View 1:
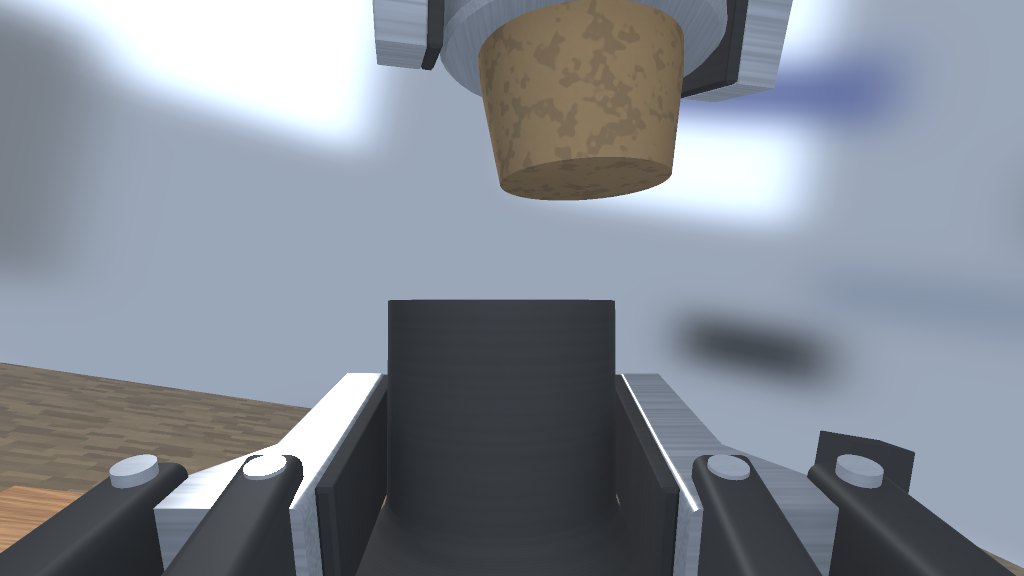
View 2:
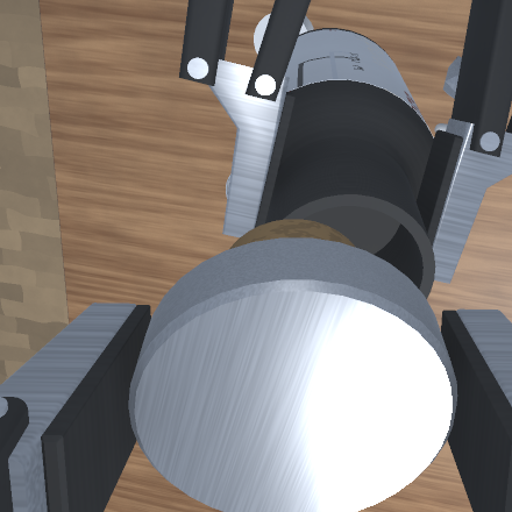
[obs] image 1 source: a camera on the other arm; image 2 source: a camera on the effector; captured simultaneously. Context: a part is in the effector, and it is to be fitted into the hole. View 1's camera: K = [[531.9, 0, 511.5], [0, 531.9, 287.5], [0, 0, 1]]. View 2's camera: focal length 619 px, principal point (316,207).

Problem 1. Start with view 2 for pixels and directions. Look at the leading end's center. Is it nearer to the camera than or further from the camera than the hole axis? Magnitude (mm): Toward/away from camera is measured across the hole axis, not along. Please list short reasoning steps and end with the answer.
View 2: leading end at (293,283), hole at (347,274)
View 1: leading end at (584,182), hole at (502,300)
Let g be the gap along the axis, d the offset away from view 2's camera, and s the offset to the right in view 2
s ≈ -10.9 mm
In view 2 it looks 0.8 mm out along the axis: 0.54 g + 0.84 d + 0.06 s = 0.8
In view 1 it looks 19.2 mm out along the axis: 1.0 g - 0.01 d = 19.2
Solving: g = 19.1 mm, d = -10.5 mm
=> 10.5 mm nearer
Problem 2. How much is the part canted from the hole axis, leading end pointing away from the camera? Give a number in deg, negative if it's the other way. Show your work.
If it were straight, the part would be seen about 33° from end-on
It's seen about 35° from end-on
Its back end leans 35 - 33 = 2° further from the camera, so its leading end points nearer to the camera
=> -2
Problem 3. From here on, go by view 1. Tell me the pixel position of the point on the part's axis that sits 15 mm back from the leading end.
(580,91)
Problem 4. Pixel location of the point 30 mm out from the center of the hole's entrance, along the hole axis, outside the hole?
(502,130)
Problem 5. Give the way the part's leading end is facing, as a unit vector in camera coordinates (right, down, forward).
[0.04, 1.00, -0.05]
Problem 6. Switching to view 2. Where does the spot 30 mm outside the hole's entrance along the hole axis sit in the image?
(356,366)
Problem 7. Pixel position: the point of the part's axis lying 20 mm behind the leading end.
(294,358)
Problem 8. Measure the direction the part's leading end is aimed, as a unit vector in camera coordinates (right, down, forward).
[-0.04, -0.47, 0.88]
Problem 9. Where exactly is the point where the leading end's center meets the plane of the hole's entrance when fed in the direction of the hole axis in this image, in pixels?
(295,233)
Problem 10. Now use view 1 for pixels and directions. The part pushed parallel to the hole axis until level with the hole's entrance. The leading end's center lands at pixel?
(584,300)
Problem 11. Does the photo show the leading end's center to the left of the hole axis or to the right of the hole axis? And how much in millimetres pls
13.8 mm right
